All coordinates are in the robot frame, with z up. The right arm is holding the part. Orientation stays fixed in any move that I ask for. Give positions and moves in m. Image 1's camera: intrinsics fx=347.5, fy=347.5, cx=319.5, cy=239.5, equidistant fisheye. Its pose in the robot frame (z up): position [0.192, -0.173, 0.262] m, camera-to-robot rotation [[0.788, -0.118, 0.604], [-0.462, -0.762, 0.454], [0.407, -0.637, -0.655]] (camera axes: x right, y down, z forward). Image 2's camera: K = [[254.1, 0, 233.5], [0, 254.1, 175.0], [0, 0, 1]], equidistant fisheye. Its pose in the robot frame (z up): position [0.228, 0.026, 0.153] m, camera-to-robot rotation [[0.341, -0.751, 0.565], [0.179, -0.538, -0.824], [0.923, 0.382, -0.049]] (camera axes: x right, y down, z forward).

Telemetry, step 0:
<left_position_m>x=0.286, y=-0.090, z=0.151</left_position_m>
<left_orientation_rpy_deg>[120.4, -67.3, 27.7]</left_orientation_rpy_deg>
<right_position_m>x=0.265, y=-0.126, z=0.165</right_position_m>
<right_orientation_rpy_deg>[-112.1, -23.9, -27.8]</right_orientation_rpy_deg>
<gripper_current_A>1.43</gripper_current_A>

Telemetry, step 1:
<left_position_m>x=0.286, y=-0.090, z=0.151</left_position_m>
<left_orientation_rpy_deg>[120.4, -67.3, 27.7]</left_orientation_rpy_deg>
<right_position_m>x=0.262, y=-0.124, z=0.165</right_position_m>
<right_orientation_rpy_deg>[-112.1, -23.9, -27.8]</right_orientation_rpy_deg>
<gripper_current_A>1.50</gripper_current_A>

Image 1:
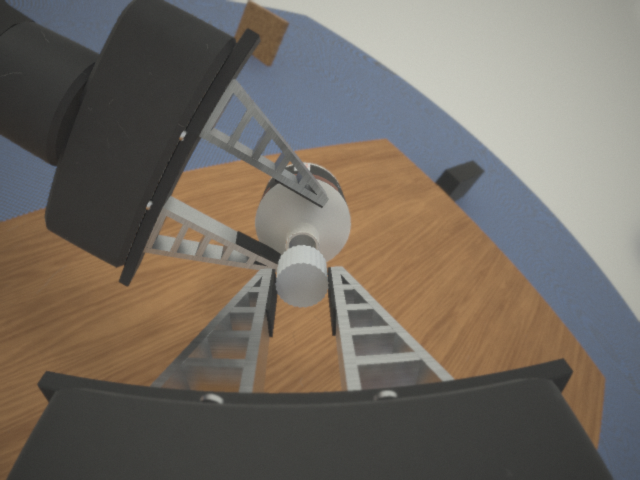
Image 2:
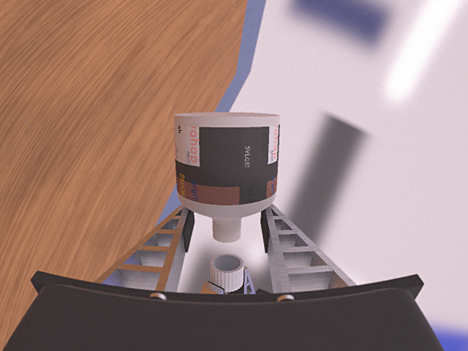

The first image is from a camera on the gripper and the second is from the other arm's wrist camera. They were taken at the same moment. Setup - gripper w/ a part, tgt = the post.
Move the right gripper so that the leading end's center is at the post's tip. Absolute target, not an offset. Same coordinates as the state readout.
x=0.272, y=-0.111, z=0.159
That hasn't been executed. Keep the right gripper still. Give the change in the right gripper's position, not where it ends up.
x=0.000, y=0.000, z=0.000
